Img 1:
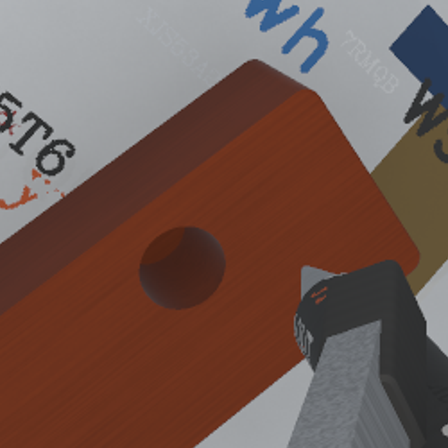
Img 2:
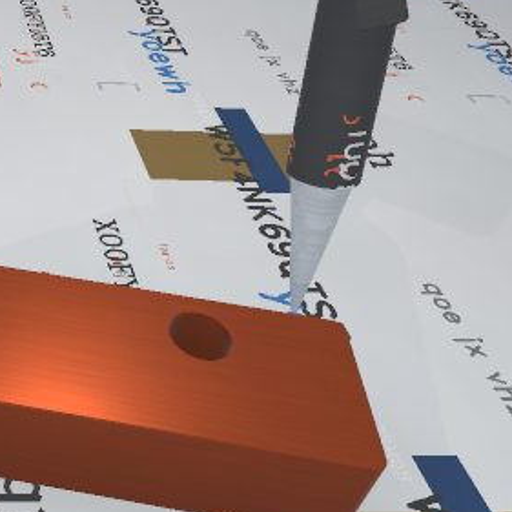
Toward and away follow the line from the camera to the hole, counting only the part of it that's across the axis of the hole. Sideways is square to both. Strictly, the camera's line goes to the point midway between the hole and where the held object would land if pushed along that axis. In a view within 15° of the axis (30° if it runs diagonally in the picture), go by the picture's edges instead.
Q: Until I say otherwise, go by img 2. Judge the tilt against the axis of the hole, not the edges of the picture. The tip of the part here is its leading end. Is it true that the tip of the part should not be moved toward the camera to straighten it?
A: Yes
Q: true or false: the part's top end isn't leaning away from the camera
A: false
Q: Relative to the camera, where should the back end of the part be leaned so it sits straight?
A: Toward the camera
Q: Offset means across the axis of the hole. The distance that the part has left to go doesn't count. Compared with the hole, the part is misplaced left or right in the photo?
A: Right
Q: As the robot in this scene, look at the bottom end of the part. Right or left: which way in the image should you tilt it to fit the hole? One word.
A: left
